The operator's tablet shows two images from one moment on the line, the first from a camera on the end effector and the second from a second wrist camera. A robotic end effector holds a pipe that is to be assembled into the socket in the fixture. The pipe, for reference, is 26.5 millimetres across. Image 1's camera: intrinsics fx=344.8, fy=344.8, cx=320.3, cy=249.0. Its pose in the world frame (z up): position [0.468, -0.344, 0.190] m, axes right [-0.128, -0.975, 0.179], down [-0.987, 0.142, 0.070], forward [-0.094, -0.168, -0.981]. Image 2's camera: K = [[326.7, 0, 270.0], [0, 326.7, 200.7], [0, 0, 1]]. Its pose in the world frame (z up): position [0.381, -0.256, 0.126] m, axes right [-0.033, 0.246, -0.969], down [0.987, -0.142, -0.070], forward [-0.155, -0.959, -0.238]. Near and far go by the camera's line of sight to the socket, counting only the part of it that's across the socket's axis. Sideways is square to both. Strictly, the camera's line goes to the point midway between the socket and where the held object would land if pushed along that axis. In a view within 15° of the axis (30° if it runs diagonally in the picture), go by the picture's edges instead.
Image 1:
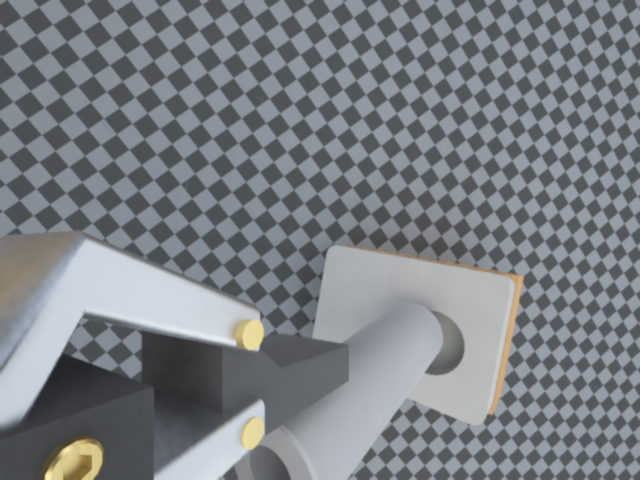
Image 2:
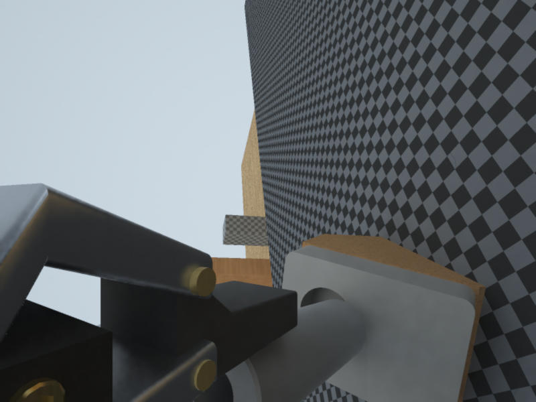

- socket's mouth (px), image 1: (430, 342)
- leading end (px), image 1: (410, 332)
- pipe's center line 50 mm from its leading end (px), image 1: (353, 389)
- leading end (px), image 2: (336, 329)
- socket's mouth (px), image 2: (325, 315)
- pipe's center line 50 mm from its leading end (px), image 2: (286, 355)
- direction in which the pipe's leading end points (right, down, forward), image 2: [0.51, 0.16, 0.85]
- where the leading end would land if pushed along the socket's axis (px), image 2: (339, 325)
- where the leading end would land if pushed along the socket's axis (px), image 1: (413, 330)
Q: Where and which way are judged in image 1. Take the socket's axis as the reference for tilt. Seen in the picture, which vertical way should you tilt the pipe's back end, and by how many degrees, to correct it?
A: Up, 10°
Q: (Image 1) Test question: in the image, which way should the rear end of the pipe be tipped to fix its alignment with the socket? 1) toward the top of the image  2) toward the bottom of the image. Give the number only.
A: 1
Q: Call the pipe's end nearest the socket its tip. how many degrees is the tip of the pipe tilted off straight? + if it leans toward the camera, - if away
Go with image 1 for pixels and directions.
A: +8°
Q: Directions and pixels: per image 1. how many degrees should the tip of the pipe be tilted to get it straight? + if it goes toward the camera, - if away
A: -8°
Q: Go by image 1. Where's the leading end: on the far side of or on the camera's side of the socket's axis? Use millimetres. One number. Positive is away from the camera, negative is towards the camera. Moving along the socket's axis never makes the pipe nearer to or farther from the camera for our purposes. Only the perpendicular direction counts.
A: 4
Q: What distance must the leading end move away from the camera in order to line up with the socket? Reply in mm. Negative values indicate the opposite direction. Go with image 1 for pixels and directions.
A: -4
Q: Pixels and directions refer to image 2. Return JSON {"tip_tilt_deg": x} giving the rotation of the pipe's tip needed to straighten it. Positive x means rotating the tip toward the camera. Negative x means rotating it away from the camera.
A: {"tip_tilt_deg": 10}
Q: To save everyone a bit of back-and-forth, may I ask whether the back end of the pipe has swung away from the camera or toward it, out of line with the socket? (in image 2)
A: Toward
